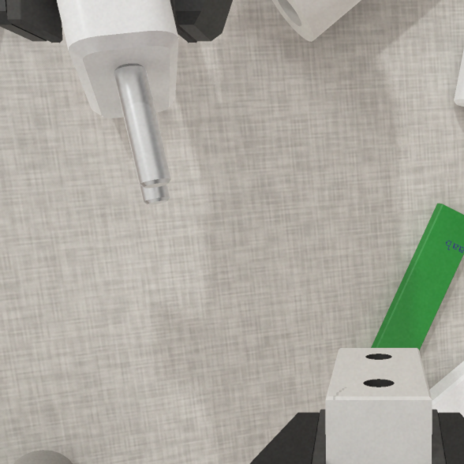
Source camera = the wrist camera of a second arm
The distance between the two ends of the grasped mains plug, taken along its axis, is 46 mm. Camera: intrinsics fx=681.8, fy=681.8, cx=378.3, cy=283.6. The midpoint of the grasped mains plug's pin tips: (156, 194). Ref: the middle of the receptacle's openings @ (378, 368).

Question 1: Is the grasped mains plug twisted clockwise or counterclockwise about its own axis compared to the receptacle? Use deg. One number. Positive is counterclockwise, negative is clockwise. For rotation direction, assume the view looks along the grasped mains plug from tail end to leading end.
18
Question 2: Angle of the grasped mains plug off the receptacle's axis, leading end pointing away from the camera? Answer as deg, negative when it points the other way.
-6
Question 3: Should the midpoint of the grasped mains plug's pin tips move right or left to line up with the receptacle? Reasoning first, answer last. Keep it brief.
Leading end at (156, 194), receptacle at (378, 368)
Gap along the axis ≈ 31.0 mm
Pushed straight in, it lands at (164, 389)
Its miss has a component of 213.8 px left
Scale that way ≈ 5.94 px/mm
Offset = 213.8 / 5.94 = 36.0 mm
Final answer: Right
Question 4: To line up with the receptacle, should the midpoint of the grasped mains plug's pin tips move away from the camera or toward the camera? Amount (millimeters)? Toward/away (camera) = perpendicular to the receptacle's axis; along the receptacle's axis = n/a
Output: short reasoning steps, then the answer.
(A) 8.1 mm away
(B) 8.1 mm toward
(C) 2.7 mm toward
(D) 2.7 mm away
Leading end at (156, 194), receptacle at (378, 368)
Gap along the axis ≈ 31.0 mm
Pushed straight in, it lands at (164, 389)
Its miss has a component of 12.4 px toward the camera
Scale that way ≈ 1.53 px/mm
Offset = 12.4 / 1.53 = 8.1 mm
Final answer: A
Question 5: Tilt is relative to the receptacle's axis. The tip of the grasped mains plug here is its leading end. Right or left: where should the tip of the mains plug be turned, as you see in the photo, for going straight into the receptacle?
left
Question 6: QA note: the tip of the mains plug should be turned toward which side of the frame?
Left
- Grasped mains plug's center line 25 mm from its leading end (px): (120, 34)
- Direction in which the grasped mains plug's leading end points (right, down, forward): [0.21, 0.98, 0.05]
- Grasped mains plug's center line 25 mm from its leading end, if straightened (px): (150, 27)
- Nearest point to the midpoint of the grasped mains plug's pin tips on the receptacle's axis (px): (378, 195)
